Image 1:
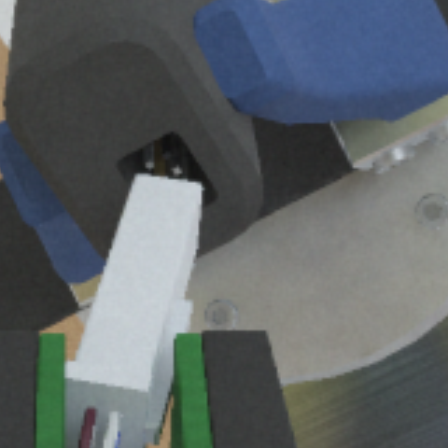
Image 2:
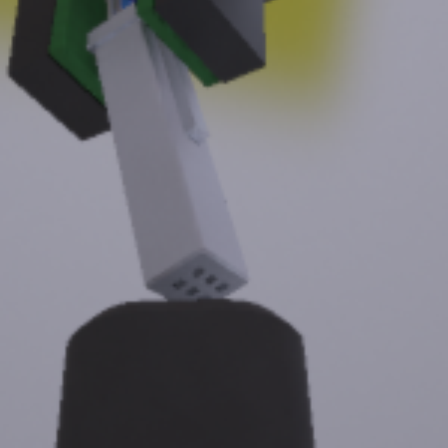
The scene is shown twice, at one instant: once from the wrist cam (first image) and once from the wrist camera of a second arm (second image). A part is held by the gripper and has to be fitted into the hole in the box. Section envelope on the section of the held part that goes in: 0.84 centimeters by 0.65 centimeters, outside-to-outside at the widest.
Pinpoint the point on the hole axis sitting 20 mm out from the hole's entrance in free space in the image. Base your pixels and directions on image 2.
(200, 150)
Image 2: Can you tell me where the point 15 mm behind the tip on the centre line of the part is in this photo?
(162, 146)
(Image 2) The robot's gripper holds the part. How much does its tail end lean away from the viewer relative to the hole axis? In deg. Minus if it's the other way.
0
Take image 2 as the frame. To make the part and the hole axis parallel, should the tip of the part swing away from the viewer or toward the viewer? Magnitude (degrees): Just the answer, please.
0°
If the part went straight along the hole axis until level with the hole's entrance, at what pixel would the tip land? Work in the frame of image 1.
(164, 181)
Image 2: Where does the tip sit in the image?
(199, 285)
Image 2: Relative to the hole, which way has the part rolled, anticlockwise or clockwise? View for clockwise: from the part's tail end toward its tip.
Clockwise
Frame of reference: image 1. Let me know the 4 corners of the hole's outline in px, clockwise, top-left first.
(112, 162), (175, 128), (221, 198), (159, 230)
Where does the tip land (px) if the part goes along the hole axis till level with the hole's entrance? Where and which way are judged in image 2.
(200, 355)
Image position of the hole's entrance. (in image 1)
(167, 180)
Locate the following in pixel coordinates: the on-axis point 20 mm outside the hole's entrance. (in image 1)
(175, 291)
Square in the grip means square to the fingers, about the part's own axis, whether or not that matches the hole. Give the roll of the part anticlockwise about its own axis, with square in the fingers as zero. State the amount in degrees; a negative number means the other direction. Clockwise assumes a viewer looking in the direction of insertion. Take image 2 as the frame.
-2
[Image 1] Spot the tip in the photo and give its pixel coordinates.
(166, 212)
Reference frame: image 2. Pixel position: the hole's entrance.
(204, 355)
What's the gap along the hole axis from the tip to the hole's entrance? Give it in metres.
0.0060 m
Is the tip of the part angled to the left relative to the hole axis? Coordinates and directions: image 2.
No
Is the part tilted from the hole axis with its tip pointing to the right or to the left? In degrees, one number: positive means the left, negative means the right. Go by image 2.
-13
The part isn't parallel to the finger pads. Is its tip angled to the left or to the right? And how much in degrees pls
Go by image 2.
12° right
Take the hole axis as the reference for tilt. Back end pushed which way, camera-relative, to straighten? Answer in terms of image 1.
Toward the camera.
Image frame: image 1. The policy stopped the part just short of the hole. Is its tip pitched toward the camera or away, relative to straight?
Its tip is pitched toward the camera.
